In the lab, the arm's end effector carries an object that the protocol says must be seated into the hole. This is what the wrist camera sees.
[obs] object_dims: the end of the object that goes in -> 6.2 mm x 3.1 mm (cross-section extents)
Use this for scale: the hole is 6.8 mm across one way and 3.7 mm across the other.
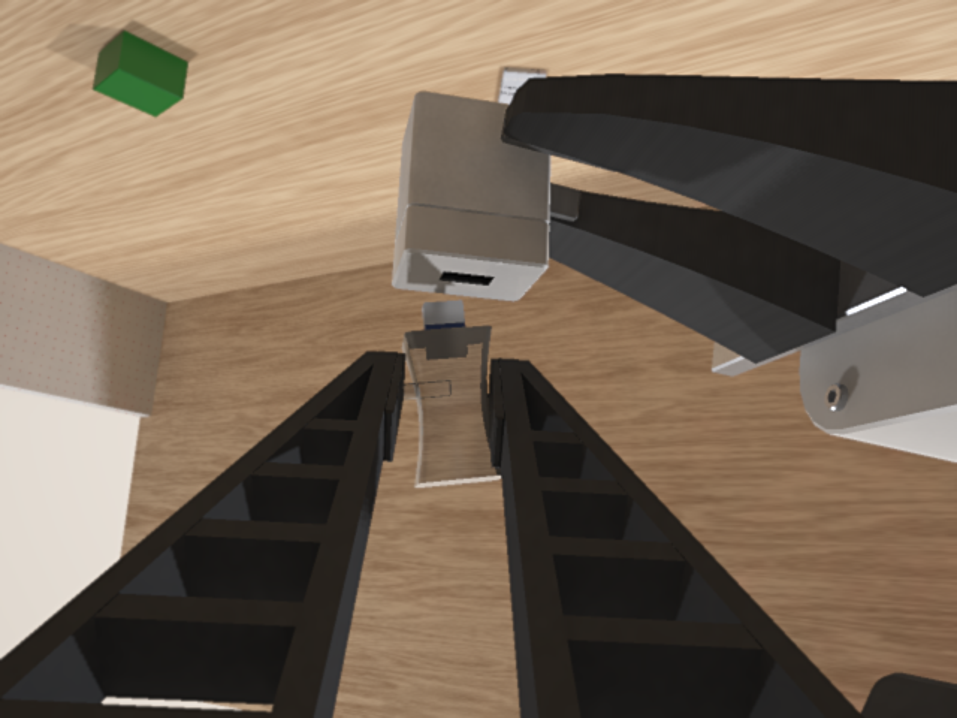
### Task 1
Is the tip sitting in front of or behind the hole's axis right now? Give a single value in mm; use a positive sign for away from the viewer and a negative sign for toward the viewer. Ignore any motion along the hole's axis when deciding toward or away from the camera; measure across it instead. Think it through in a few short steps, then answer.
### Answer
Tip at (442, 303), hole at (466, 278)
Gap along the axis ≈ 0.6 mm
Pushed straight in, it lands at (442, 300)
Its miss has a component of 22.7 px away from the viewer
Scale that way ≈ 2.07 px/mm
Offset = 22.7 / 2.07 = 11.0 mm
Answer: 11.0
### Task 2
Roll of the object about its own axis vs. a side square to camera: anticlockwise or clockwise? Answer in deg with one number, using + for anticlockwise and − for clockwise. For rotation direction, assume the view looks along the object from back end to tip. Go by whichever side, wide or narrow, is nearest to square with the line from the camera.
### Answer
-7
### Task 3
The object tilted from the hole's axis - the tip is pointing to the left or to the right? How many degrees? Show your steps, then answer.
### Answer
Tip at (442, 303)
20 mm back along its center line: (454, 430)
If it were straight, that would be at (434, 430)
The difference has a component of 19.9 px to the right
At about 6.59 px/mm, that's 19.9 / 6.59 = 3.0 mm
Its back end leans asin(3.0 / 20) = 9° that way, so its tip points to the left
Answer: 9° left
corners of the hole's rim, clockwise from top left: (445, 272), (492, 277), (486, 285), (441, 280)
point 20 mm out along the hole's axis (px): (459, 415)
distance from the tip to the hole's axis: 11.5 mm
